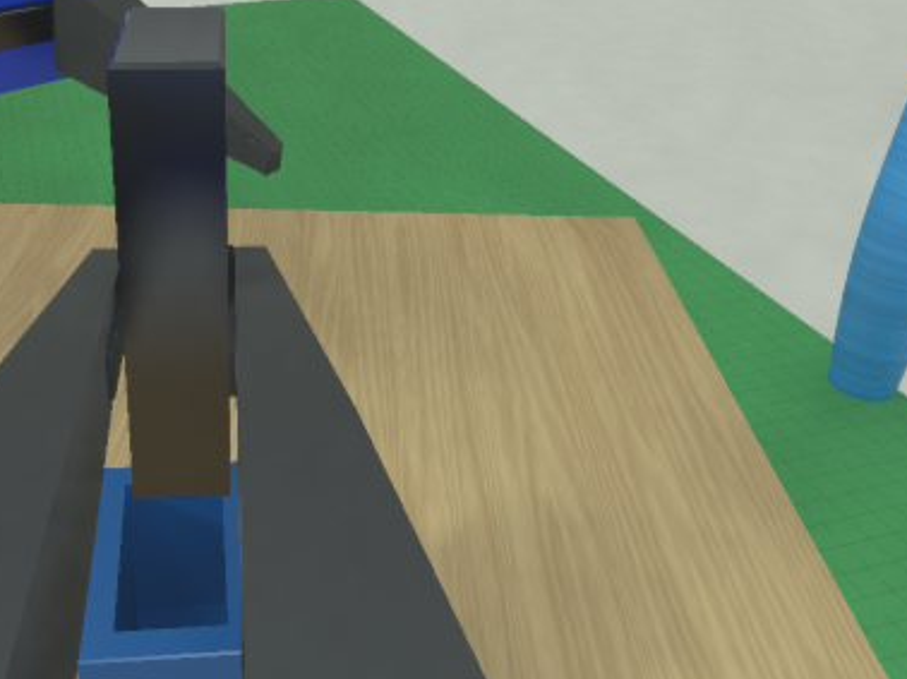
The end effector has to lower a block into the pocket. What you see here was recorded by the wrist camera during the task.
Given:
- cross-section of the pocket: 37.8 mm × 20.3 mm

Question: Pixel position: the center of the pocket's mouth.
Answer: [172, 549]

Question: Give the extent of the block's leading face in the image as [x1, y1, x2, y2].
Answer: [138, 386, 225, 498]

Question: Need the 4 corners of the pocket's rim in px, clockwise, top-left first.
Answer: [125, 484], [221, 479], [228, 625], [113, 632]

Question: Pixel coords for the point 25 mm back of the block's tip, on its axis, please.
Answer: [181, 319]

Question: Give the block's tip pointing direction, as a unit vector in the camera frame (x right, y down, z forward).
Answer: [0.00, 0.91, 0.41]

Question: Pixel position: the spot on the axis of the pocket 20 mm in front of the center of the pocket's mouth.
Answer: [166, 468]

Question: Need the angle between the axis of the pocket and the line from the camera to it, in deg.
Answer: 45

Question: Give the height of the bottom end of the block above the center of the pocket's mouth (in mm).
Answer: 26.8

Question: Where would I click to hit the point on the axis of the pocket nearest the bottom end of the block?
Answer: [164, 439]

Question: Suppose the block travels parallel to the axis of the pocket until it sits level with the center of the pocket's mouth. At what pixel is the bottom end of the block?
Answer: [192, 547]

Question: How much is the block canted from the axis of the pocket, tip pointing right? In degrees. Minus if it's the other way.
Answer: -1

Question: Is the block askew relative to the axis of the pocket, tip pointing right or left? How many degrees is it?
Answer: 1° left

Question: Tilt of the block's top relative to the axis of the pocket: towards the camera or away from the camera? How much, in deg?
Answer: 2° away

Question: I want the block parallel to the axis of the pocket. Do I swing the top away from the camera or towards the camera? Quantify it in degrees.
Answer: 2° towards

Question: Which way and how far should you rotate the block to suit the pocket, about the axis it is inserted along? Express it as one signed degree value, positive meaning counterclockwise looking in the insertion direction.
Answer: +2°

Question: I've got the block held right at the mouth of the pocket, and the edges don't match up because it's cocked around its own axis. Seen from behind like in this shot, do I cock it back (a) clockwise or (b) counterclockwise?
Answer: b
